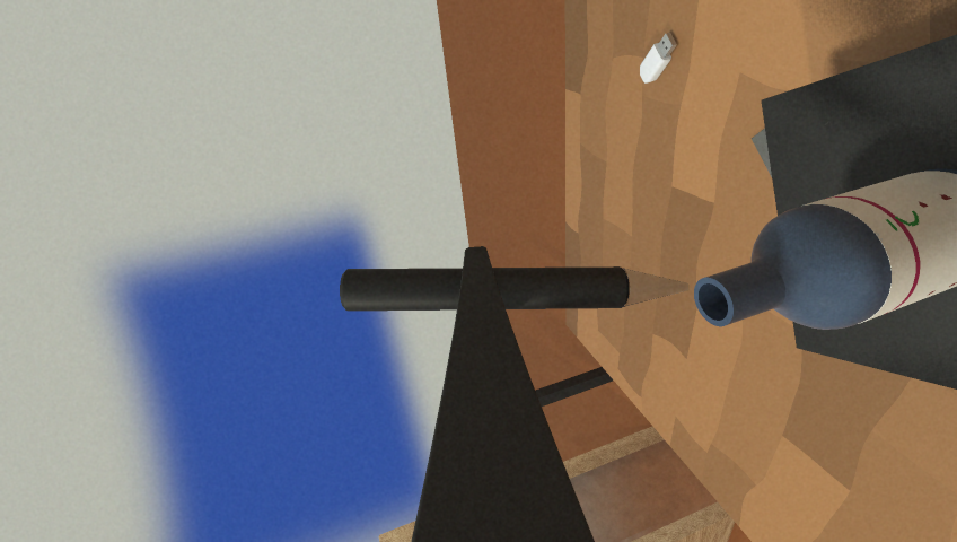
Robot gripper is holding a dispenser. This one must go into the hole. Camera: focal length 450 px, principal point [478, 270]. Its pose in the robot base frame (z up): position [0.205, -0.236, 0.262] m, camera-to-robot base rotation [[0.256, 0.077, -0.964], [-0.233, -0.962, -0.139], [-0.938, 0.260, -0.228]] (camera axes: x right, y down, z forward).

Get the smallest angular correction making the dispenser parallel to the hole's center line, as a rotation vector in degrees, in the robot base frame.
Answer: [13, 13, 0]
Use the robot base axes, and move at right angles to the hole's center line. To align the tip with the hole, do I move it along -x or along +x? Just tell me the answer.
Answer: -x
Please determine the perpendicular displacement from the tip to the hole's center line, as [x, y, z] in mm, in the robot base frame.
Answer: [-6.1, -9.2, 0.0]
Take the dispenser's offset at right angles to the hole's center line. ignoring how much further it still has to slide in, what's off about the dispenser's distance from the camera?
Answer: it's too close
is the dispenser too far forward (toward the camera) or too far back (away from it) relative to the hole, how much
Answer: too far forward, 8.9 mm
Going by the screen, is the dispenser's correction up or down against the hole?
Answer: The correction is down on the screen.
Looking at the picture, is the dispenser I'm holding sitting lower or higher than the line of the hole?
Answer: higher
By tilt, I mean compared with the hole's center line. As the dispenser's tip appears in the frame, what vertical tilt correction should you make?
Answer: Tip tilted up
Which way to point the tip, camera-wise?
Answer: Away from the camera.
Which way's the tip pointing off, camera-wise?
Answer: Toward the camera.
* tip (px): [687, 286]
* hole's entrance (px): [712, 302]
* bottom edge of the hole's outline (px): [720, 320]
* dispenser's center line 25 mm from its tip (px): [601, 287]
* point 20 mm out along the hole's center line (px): [658, 320]
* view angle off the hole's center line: 52°
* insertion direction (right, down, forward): [0.94, -0.26, 0.23]
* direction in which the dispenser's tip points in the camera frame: [1.00, -0.01, 0.03]
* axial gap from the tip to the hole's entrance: 12.8 mm
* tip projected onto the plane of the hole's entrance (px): [723, 275]
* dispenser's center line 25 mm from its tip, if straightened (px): [612, 311]
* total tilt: 19°
